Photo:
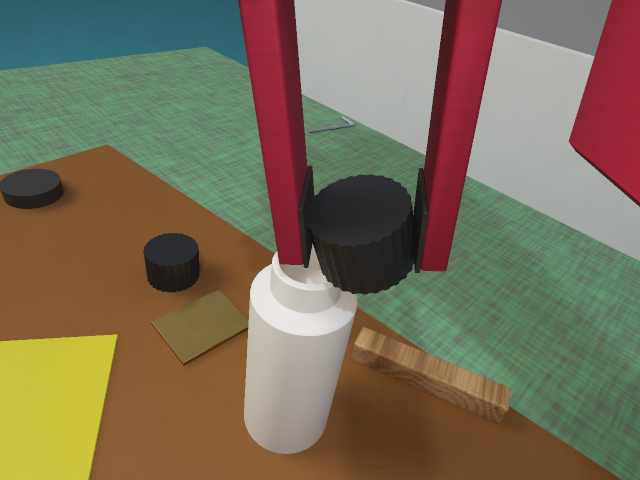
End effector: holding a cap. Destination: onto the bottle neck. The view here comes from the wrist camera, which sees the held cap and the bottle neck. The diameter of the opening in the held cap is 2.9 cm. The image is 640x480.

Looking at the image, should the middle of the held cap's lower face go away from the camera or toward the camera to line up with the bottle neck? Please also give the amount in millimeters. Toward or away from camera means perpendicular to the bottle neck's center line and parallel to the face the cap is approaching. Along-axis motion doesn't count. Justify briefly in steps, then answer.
Leading end at [367, 256], bottle neck at [309, 263]
Gap along the axis ≈ 13.2 mm
Pushed straight on, it lands at [360, 283]
Its miss has a component of 9.6 px toward the camera
Scale that way ≈ 1.79 px/mm
Offset = 9.6 / 1.79 = 5.4 mm
Answer: away, 5.4 mm
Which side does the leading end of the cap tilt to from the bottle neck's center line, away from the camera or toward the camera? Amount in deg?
away, 10°
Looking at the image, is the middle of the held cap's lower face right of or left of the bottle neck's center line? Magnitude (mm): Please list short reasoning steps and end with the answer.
Leading end at [367, 256], bottle neck at [309, 263]
Gap along the axis ≈ 13.2 mm
Pushed straight on, it lands at [360, 283]
Its miss has a component of 53.9 px right
Scale that way ≈ 2.71 px/mm
Offset = 53.9 / 2.71 = 19.9 mm
Answer: right, 19.9 mm
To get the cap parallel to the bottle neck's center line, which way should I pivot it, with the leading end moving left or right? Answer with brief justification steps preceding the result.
Leading end at [367, 256]
20 mm back along its center line: [358, 213]
If it were straight, that would be at [379, 208]
The difference has a component of 19.8 px left
At about 3.17 px/mm, that's 19.8 / 3.17 = 6.2 mm
Its tail end leans asin(6.2 / 20) = 18° that way, so its leading end points right
Answer: left
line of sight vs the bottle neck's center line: 49°
